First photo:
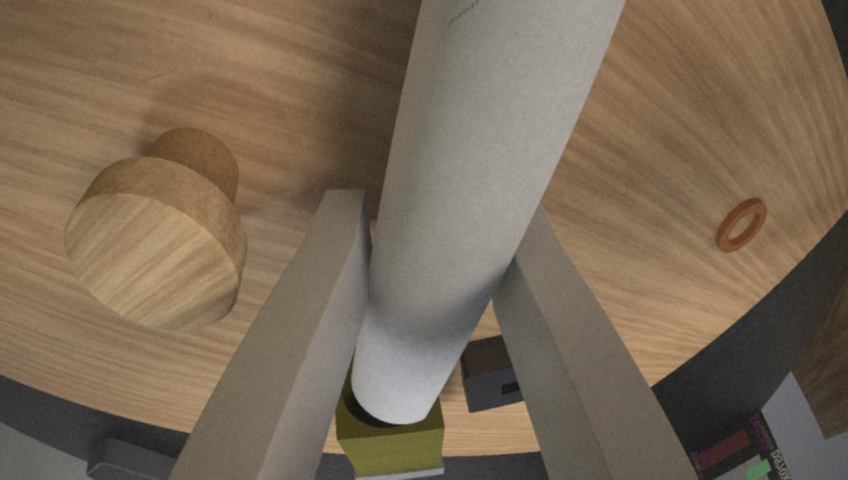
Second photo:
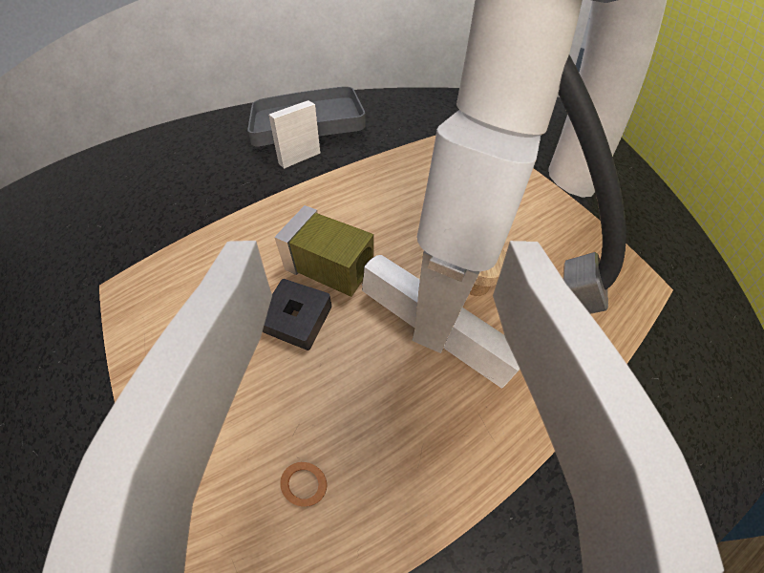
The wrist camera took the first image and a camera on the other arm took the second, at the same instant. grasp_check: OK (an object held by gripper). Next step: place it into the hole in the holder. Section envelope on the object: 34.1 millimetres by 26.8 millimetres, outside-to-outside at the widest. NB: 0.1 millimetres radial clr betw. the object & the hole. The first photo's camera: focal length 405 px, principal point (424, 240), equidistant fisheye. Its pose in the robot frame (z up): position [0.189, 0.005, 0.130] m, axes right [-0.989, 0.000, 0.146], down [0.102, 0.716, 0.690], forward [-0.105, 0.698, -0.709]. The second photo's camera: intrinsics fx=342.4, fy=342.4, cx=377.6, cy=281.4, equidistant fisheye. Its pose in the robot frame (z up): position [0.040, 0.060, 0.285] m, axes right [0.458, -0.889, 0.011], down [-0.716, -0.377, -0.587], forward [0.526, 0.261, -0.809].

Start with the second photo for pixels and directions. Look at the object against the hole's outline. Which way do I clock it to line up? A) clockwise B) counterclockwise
B
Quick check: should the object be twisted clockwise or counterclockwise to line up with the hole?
counterclockwise
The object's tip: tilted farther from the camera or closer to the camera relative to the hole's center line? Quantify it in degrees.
7 degrees farther
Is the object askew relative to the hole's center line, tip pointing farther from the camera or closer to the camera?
farther
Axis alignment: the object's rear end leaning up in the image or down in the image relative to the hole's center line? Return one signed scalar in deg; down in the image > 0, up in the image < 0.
+10
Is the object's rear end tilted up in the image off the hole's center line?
no
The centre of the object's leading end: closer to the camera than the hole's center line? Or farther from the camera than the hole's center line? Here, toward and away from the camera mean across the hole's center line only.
closer
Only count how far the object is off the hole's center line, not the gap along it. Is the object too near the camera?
Yes
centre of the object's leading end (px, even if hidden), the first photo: (397, 382)
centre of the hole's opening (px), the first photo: (385, 387)
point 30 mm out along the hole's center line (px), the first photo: (378, 349)
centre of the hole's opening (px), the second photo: (362, 266)
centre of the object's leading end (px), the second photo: (370, 272)
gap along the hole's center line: 10.1 mm
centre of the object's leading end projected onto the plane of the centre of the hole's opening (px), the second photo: (359, 268)
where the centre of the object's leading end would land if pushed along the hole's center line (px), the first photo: (399, 393)
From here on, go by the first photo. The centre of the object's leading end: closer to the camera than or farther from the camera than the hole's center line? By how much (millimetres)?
3.5 mm closer
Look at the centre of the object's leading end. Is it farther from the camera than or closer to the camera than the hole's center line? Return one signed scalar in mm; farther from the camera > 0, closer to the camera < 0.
-3.5
